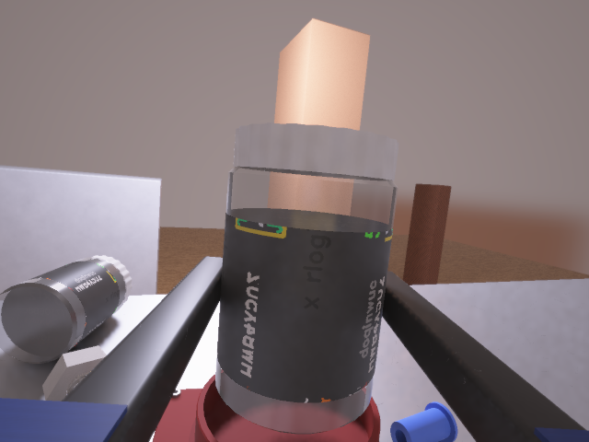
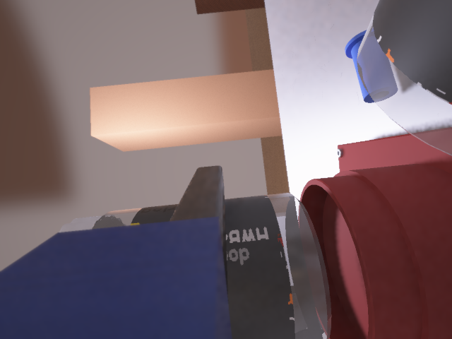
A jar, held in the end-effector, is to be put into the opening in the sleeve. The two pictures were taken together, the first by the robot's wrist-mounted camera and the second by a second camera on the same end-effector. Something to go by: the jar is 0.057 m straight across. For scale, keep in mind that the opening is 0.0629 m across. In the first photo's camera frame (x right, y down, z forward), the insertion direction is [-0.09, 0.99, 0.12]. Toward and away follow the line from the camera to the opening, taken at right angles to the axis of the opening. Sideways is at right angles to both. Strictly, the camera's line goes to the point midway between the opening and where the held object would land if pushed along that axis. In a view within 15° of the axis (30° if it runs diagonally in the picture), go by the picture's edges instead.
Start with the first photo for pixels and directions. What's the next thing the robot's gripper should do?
It's lined up and straight, so guide it straight in.
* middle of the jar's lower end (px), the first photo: (293, 379)
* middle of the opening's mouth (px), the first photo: (289, 399)
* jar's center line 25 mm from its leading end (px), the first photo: (299, 315)
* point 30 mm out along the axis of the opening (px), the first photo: (296, 323)
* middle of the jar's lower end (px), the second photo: (302, 264)
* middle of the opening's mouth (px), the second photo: (323, 262)
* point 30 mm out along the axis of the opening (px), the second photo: (248, 270)
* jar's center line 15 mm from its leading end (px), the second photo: (264, 267)
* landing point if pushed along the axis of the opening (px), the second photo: (323, 261)
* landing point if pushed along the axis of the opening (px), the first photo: (291, 400)
